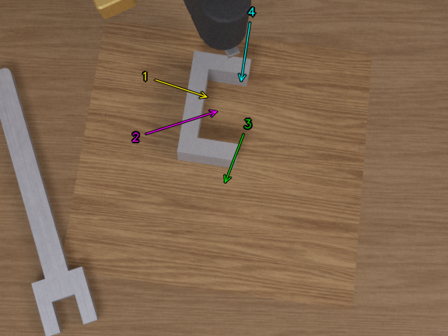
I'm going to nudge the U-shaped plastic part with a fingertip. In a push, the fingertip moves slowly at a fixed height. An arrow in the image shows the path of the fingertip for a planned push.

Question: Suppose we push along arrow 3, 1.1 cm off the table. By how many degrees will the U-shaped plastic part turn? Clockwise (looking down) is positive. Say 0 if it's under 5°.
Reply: 25
